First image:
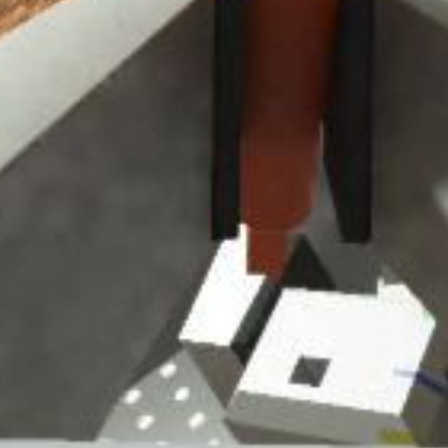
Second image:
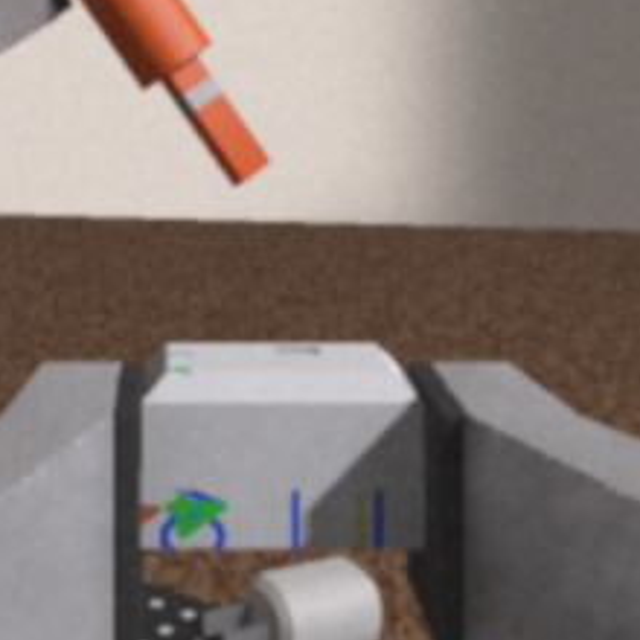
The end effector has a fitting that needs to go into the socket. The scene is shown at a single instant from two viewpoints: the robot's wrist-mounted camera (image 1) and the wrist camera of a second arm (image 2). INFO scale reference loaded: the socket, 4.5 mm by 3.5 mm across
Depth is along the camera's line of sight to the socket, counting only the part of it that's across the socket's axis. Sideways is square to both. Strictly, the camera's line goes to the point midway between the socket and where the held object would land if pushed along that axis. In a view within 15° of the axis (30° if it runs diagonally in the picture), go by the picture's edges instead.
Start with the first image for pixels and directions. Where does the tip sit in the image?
(263, 262)
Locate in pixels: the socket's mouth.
(309, 371)
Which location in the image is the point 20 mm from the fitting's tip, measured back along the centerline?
(272, 158)
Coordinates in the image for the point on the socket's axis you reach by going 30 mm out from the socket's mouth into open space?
(178, 177)
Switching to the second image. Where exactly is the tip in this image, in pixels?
(252, 174)
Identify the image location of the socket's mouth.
(296, 350)
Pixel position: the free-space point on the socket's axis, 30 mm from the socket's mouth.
(295, 60)
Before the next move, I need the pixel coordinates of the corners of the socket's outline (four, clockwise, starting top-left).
(273, 346), (316, 346), (320, 354), (276, 354)
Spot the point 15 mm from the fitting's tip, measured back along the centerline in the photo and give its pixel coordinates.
(170, 57)
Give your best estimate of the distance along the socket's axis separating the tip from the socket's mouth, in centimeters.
1.81 cm
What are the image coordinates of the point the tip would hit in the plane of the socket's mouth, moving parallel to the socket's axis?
(253, 349)
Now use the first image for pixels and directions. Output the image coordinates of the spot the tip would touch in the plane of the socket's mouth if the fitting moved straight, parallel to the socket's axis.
(341, 378)
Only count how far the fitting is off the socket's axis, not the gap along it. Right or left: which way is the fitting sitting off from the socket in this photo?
right
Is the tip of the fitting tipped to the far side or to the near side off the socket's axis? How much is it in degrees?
Far side, 31°
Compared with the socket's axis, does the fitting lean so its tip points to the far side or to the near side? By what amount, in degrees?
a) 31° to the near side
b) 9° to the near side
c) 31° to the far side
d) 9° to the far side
c
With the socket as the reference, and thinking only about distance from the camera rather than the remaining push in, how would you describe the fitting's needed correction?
Further from the camera
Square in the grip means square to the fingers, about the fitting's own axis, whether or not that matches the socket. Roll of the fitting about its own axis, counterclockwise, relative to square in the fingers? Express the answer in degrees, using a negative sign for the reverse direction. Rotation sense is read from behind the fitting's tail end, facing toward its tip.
0
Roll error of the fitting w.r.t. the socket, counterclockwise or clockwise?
Counterclockwise
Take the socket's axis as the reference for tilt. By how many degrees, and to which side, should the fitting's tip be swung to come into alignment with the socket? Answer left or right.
18 degrees, right
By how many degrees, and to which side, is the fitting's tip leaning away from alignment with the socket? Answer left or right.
18 degrees, left
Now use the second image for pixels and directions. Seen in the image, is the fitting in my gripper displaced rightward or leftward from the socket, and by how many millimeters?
Leftward, 4.5 mm
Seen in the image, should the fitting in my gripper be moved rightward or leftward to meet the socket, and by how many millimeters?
Rightward, 4.5 mm
